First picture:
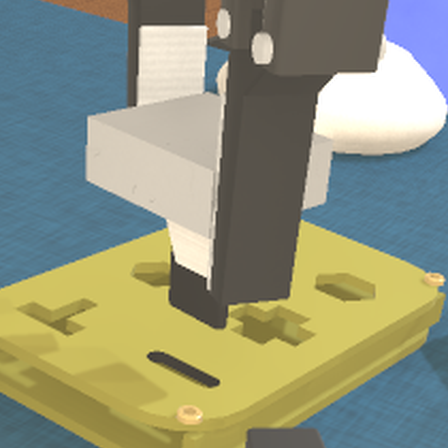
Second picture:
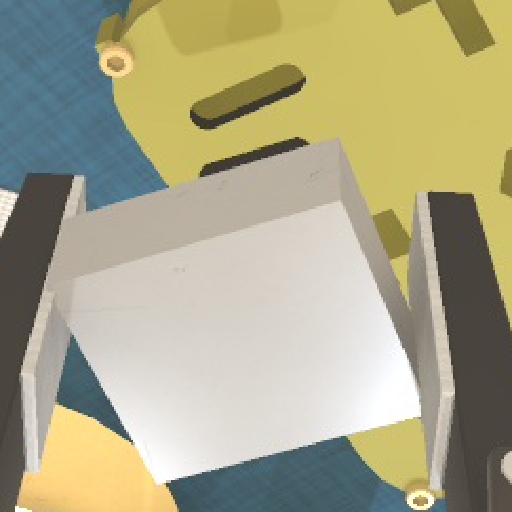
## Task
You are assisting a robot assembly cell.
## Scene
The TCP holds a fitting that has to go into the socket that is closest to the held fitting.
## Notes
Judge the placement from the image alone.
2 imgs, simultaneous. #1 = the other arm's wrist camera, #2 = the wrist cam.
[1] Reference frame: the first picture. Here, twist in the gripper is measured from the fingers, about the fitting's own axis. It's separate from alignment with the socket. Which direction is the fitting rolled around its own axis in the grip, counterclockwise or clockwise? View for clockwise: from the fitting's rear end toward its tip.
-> counterclockwise
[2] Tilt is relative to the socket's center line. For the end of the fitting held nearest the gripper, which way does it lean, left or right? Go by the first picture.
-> left
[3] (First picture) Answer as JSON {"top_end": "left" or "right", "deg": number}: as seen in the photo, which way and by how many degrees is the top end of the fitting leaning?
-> {"top_end": "left", "deg": 3}
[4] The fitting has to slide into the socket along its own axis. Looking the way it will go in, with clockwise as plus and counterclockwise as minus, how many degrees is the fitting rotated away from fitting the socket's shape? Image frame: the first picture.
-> +8°
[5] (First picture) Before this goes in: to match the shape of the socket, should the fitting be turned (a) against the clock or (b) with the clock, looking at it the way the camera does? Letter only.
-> a
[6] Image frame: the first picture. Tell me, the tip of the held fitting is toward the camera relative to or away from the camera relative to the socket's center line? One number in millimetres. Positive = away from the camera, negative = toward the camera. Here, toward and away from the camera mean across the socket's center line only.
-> +3
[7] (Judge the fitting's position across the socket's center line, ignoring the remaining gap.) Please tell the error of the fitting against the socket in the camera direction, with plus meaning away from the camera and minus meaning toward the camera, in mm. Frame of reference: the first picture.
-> +3 mm
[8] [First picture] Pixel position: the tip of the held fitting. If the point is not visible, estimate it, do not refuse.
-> [197, 315]
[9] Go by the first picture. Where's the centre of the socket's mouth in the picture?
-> [183, 369]
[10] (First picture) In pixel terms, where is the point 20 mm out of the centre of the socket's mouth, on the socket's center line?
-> [193, 286]
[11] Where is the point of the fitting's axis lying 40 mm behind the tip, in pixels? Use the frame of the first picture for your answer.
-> [210, 133]
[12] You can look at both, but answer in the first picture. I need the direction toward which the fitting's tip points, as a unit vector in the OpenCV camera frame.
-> [-0.08, 0.83, 0.55]
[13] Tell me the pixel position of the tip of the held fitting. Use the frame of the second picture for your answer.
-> [254, 158]
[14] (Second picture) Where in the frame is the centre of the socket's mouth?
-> [246, 97]
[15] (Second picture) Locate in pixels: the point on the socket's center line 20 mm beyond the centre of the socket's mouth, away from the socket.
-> [238, 176]
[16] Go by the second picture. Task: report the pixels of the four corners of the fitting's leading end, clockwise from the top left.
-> [200, 166], [302, 135], [309, 151], [207, 182]
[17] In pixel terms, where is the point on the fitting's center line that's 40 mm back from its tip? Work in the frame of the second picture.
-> [243, 345]
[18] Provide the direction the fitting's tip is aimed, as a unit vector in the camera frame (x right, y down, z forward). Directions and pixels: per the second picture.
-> [0.01, -0.46, 0.89]
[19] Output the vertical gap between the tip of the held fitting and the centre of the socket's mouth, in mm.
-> 12 mm
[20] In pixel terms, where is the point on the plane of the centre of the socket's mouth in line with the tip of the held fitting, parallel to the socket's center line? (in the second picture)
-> [258, 112]
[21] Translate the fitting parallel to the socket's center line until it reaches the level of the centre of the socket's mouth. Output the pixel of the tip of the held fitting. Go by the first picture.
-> [190, 364]
